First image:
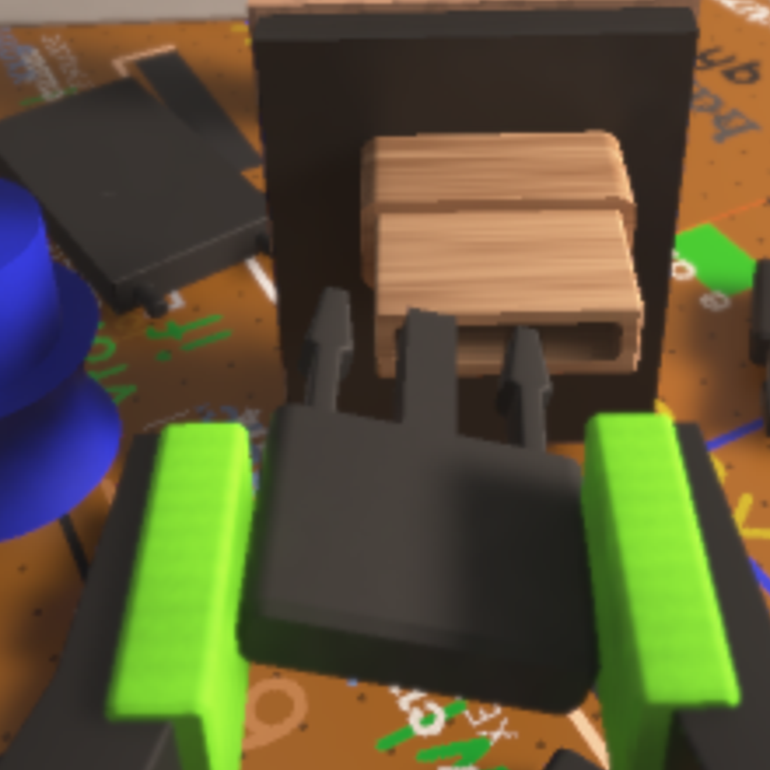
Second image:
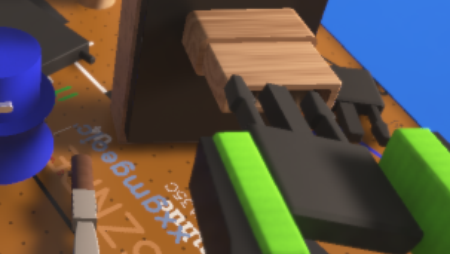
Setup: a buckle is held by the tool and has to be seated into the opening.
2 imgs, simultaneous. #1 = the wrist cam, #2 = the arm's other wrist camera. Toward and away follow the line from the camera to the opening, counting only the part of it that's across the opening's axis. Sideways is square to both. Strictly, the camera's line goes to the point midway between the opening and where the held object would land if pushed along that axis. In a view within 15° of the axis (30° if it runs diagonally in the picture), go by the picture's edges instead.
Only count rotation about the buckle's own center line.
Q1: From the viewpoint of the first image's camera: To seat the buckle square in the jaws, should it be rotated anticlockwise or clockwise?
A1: Anticlockwise
